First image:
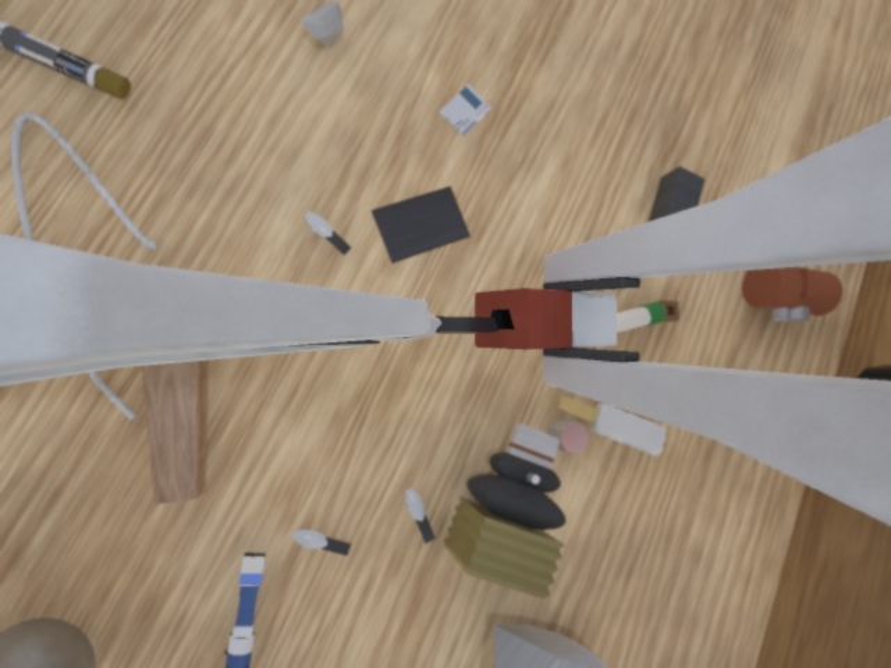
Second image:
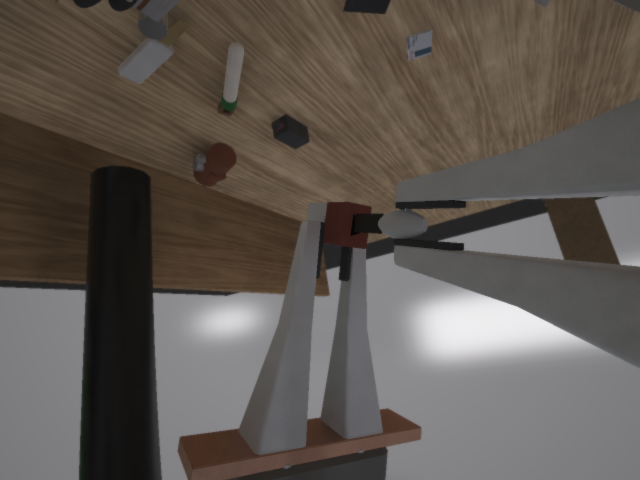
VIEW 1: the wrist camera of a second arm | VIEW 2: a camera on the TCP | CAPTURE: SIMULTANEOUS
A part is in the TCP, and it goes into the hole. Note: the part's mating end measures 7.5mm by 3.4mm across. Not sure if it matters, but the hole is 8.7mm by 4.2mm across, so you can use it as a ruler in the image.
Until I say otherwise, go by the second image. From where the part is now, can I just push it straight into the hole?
Not yet. Turn the part 3° clockwise, as seen from its rear end. Move the part 1 mm toward the bottom of the picture and 1 mm away from the viewer. Then push it straight in.
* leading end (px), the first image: (487, 325)
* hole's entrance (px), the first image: (500, 319)
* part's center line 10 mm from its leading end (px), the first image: (452, 325)
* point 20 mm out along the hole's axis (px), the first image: (428, 318)
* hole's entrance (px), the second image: (356, 225)
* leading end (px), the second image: (358, 223)
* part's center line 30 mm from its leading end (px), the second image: (412, 224)
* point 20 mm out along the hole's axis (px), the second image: (388, 228)
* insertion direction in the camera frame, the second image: [-0.51, -0.05, 0.86]
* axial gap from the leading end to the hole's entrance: 3 mm
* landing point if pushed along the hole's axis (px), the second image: (354, 222)
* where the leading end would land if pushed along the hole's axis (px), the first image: (497, 325)
